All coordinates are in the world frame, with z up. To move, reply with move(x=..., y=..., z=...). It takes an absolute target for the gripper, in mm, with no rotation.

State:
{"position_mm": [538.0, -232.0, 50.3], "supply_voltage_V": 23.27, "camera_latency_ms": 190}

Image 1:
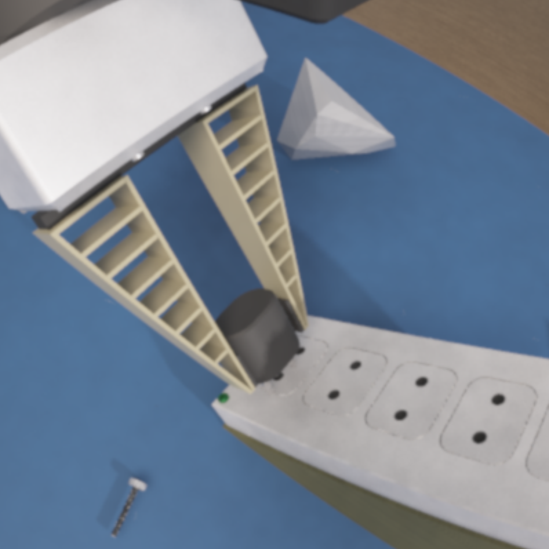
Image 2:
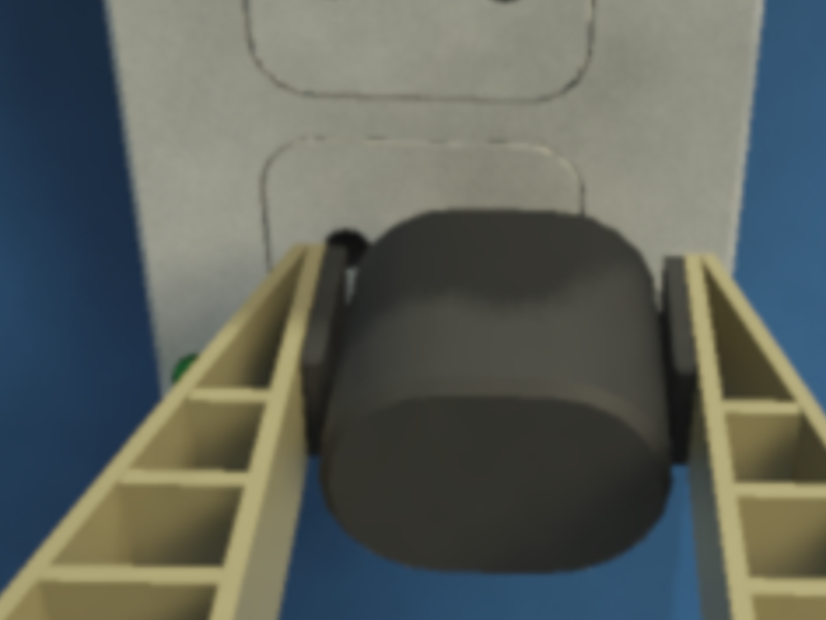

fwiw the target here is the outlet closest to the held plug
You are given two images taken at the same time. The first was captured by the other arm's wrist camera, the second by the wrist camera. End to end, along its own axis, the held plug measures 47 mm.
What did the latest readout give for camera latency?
190 ms
